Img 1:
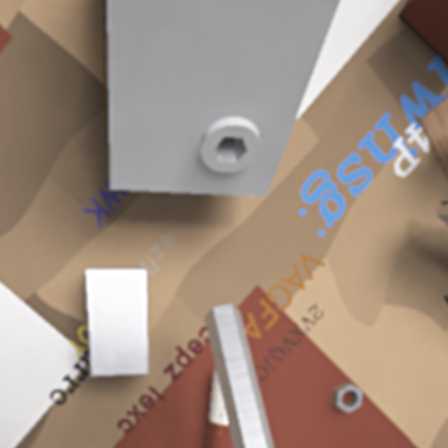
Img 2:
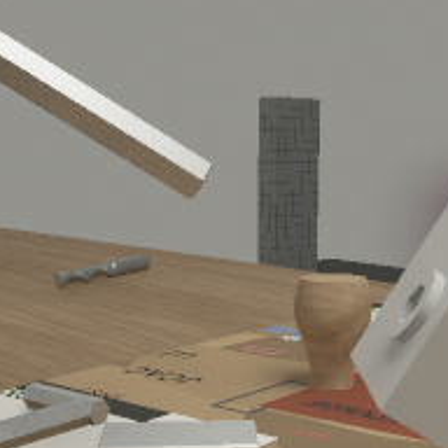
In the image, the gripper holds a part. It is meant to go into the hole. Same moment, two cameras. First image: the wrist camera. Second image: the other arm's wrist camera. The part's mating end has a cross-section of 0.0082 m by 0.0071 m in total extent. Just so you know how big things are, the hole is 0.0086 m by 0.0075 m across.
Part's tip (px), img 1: (221, 311)
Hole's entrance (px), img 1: (230, 149)
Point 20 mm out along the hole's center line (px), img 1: (236, 218)
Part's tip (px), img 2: (201, 182)
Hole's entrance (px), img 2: (411, 303)
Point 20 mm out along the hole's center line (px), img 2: (319, 244)
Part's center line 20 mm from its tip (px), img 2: (108, 124)
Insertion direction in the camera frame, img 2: [0.82, 0.51, 0.25]
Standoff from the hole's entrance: 4.36 cm
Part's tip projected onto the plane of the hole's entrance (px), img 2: (400, 308)
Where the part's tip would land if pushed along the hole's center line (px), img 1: (209, 155)
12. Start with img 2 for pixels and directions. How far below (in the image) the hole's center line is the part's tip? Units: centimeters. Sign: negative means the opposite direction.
0.20
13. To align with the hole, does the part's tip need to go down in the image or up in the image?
Up
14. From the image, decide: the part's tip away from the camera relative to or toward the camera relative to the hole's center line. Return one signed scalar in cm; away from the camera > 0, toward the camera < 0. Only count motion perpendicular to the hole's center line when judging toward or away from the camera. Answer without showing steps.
0.51
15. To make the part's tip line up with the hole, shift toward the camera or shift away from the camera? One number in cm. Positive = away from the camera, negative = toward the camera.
-0.51
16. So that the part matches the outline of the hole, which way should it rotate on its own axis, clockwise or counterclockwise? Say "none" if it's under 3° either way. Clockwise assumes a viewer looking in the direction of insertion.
Clockwise
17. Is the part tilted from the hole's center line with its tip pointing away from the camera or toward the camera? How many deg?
Away, 8°
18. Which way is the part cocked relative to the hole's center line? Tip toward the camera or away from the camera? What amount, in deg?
Away, 8°
